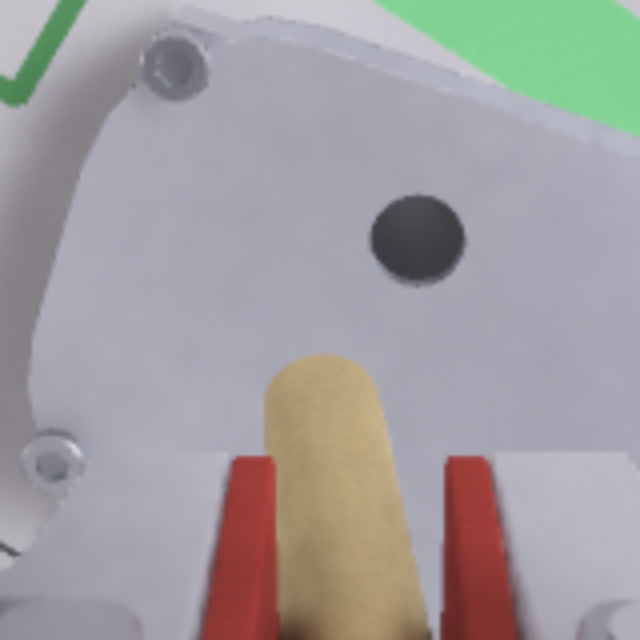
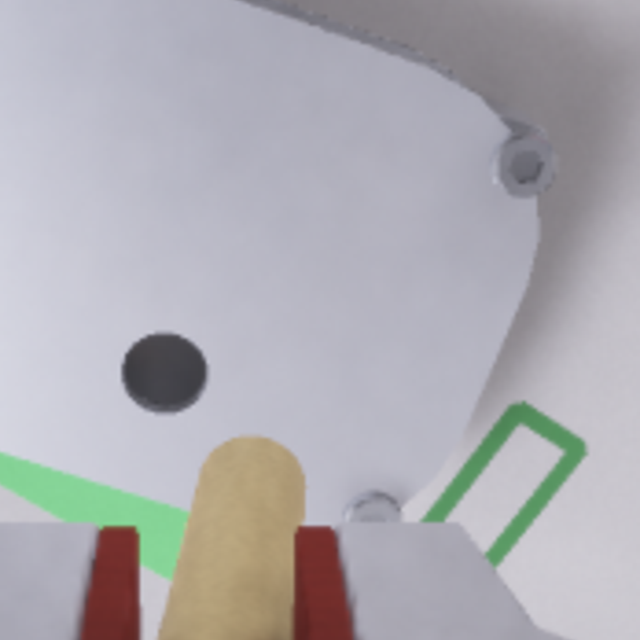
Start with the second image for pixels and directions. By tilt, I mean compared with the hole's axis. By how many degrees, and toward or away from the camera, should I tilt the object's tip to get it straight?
4 degrees, toward the camera.
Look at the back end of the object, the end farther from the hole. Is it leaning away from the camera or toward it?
Toward it
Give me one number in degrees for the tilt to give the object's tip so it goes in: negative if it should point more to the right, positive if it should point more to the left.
+5°
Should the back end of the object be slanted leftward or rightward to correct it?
It should be slanted rightward.
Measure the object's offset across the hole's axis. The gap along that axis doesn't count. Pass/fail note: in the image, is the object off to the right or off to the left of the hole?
Off to the right
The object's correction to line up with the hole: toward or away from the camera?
Away
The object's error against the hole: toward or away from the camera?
Toward
